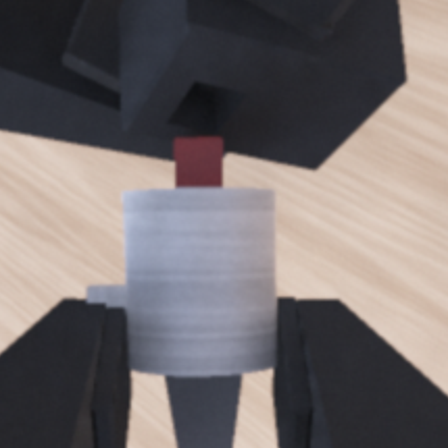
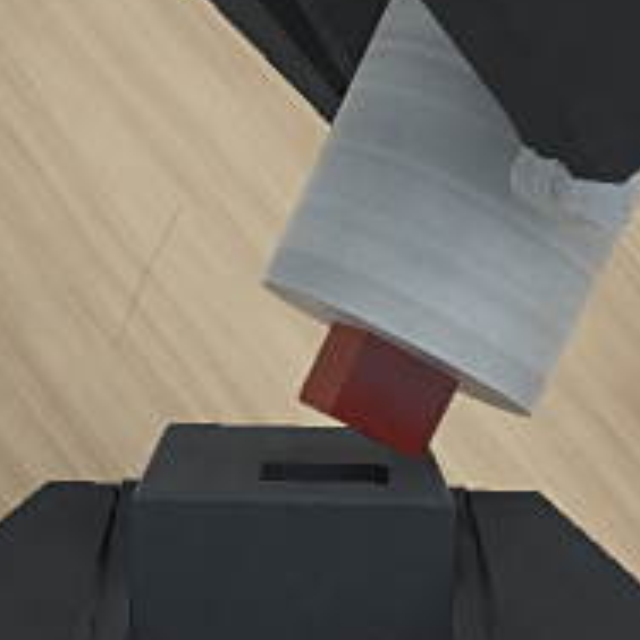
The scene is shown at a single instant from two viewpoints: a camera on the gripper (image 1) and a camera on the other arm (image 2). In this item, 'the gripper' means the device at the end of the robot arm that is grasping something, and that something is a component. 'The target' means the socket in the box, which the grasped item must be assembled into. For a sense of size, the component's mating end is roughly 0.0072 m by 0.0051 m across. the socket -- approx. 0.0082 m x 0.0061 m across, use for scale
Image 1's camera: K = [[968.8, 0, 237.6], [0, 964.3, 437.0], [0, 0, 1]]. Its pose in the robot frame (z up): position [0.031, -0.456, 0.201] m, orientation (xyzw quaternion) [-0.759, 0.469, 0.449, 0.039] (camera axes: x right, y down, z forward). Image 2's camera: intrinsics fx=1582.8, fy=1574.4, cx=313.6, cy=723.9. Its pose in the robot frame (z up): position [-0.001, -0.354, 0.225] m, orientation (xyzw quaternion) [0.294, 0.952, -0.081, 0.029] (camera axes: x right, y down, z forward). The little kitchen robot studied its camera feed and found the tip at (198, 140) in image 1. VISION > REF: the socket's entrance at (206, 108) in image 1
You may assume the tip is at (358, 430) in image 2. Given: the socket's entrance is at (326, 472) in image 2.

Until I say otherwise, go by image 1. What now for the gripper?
Tilt the component's rear end 26° toward the viewer, pivoting on its tip. Twist it 24° clockwise, as seen from its rear end. Shift the component 1.0 mm to the right and 1.7 mm toward the viewer. Then guide it straight in.
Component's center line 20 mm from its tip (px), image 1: (202, 325)
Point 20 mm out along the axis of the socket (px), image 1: (214, 281)
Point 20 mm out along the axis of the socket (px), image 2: (334, 135)
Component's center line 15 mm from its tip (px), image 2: (466, 206)
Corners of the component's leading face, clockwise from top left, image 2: (295, 400), (329, 414), (421, 461), (385, 445)
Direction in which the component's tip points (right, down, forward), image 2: [-0.43, 0.89, 0.15]
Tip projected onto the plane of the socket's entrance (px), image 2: (356, 474)
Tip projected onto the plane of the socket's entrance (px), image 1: (197, 118)

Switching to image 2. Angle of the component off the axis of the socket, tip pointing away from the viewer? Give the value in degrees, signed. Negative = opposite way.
-11

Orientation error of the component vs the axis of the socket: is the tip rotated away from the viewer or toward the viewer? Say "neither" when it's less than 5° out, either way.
Toward

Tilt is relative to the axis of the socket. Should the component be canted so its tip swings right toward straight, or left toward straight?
Right

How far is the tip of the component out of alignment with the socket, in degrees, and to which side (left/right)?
24 degrees, left
